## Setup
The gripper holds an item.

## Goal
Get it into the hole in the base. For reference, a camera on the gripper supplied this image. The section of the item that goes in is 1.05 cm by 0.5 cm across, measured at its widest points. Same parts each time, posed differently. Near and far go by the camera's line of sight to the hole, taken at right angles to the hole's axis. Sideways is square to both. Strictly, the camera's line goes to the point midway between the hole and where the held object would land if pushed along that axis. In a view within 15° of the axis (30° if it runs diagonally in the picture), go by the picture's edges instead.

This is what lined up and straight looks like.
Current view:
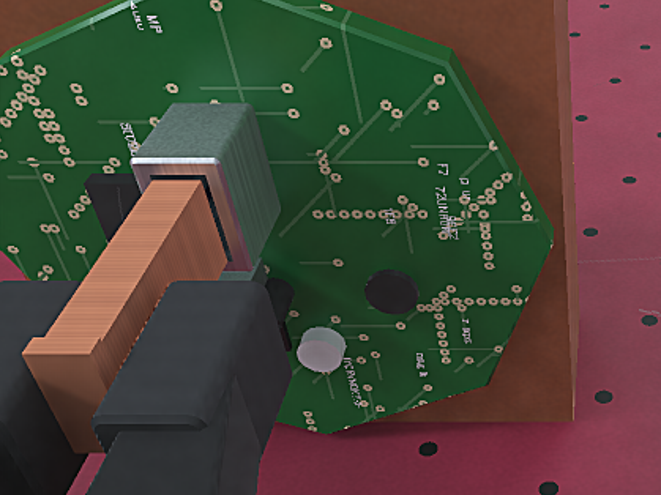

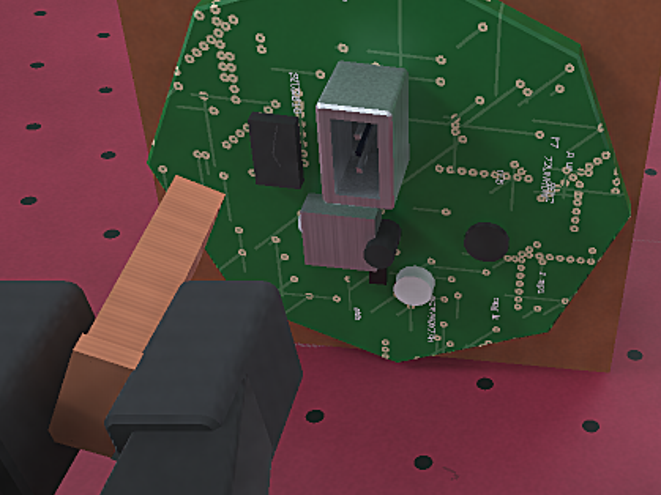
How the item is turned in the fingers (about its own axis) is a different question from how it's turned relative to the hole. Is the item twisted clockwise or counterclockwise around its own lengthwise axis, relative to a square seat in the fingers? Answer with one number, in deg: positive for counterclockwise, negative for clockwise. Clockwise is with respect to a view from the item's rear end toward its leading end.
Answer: -30
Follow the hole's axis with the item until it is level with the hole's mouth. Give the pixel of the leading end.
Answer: (248,119)

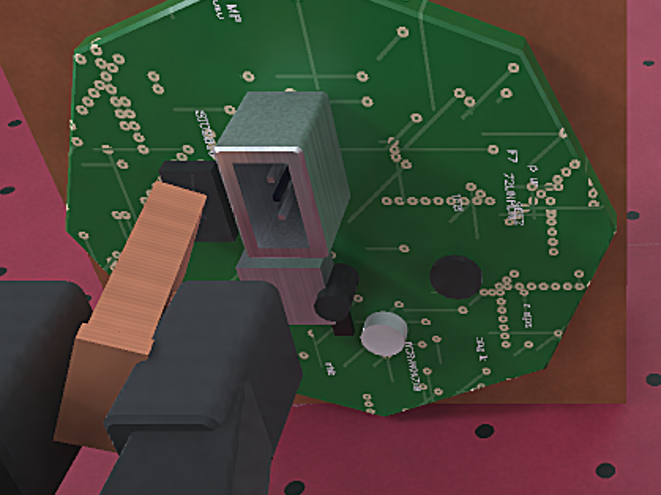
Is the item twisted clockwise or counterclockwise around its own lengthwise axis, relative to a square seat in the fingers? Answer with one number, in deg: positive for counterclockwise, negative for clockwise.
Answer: -26
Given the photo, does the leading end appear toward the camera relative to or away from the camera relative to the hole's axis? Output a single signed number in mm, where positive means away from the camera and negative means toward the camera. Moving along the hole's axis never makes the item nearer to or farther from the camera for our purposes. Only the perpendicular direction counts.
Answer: +6.7
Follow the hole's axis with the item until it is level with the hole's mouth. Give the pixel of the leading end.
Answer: (179,214)

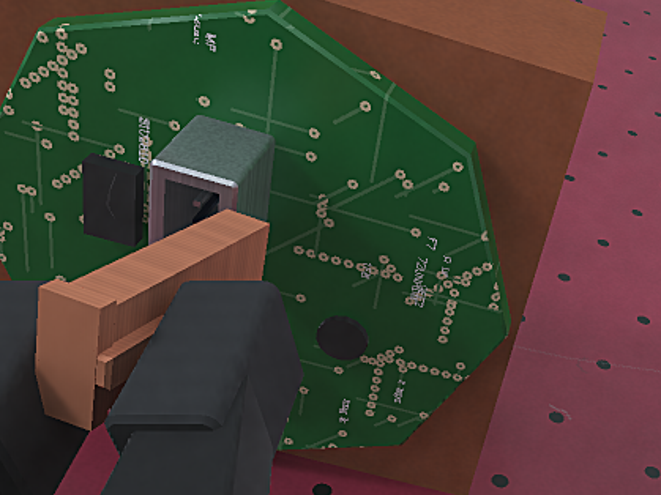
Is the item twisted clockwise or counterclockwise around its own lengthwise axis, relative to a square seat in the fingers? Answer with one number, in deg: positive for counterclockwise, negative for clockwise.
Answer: -16
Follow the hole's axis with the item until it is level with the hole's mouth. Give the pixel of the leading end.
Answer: (251,248)

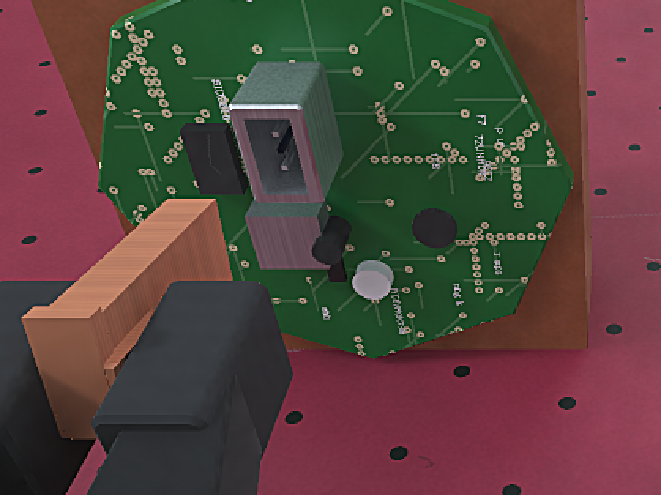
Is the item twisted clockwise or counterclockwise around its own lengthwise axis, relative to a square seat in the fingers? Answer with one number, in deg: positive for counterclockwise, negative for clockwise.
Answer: 0
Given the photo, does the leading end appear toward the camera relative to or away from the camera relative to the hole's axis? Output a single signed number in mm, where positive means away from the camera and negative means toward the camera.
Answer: -2.0
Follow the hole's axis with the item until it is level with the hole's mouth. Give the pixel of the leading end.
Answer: (262,135)

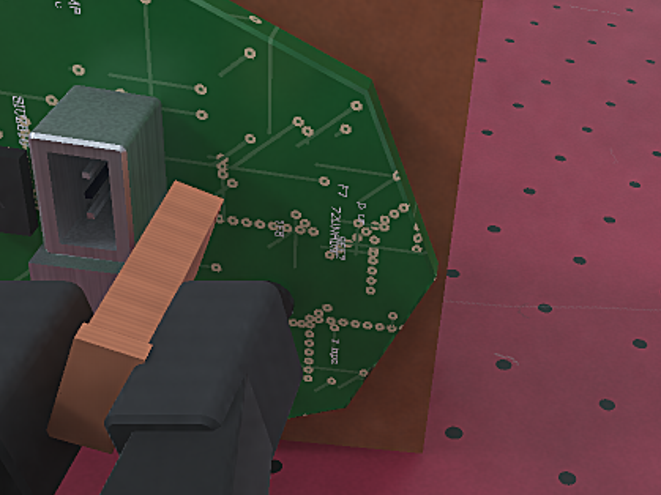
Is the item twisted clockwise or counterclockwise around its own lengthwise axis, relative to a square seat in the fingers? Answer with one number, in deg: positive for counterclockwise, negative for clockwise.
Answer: -29
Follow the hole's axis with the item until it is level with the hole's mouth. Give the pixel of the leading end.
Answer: (189,223)

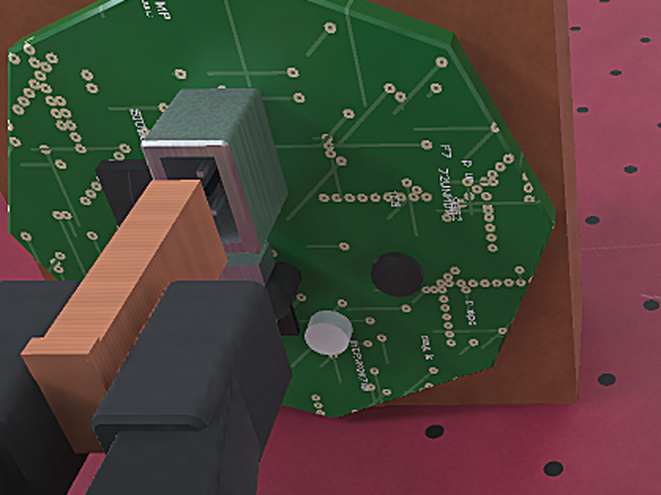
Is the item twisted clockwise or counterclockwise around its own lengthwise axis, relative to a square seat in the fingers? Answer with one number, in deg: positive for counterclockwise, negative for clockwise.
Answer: +1
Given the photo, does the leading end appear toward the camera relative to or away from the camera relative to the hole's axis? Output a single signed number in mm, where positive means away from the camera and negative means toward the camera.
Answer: +0.1
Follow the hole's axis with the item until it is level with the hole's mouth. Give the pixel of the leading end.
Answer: (202,202)

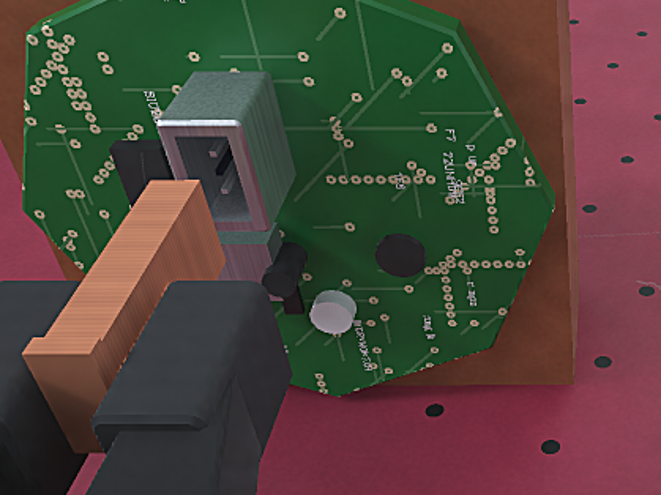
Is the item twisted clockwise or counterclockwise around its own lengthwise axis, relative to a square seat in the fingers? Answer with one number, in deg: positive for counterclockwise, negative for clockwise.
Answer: 0
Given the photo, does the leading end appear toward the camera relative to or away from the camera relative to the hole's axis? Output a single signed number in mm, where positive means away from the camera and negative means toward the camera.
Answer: 0.0
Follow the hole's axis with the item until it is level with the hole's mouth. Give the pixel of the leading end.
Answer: (214,180)
